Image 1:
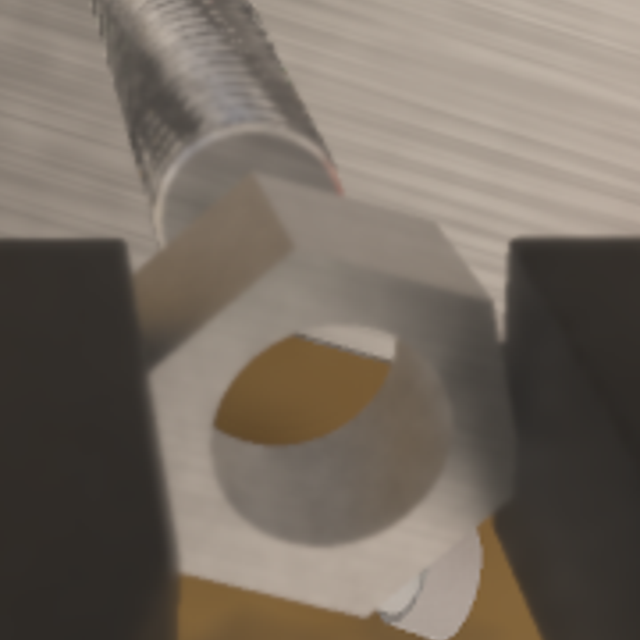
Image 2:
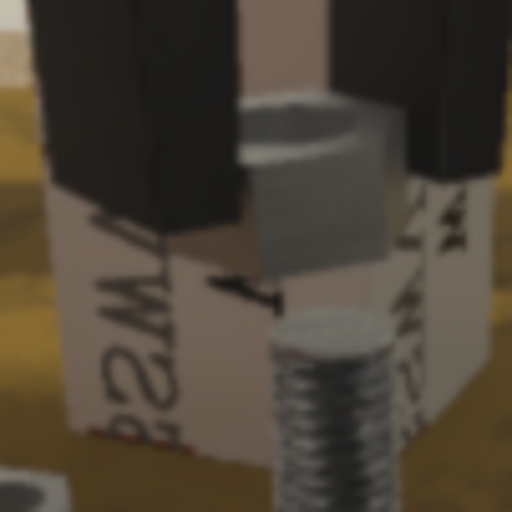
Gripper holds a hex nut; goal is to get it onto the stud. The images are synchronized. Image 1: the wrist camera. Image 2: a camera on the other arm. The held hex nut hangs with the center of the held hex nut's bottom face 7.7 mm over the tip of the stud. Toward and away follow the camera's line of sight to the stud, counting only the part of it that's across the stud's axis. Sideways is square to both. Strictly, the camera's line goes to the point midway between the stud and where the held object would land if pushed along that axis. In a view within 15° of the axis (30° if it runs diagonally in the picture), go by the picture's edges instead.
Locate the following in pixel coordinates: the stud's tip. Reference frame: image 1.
[250, 215]
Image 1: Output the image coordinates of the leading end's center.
[285, 344]
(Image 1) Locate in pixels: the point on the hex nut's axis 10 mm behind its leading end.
[330, 435]
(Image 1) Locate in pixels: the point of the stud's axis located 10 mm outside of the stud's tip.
[279, 291]
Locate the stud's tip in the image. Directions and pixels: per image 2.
[333, 328]
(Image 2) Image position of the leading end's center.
[294, 235]
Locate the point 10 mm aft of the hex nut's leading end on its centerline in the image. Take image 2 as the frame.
[284, 126]
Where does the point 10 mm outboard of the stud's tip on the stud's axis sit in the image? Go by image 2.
[330, 221]
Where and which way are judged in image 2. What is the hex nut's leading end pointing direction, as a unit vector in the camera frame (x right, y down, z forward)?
[0.00, 0.90, 0.44]
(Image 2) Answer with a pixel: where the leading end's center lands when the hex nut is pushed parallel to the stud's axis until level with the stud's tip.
[296, 315]
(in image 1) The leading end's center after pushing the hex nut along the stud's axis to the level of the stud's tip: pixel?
[262, 283]
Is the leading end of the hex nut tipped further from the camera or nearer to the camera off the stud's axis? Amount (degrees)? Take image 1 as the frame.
1.3° nearer
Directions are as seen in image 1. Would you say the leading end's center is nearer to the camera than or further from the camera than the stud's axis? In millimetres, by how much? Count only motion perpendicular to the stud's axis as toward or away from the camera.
4.5 mm further
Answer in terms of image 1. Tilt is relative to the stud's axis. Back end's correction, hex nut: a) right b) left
b
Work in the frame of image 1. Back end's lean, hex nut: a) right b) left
a
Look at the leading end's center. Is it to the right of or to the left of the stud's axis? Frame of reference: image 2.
left
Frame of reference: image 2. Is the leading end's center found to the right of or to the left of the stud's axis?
left
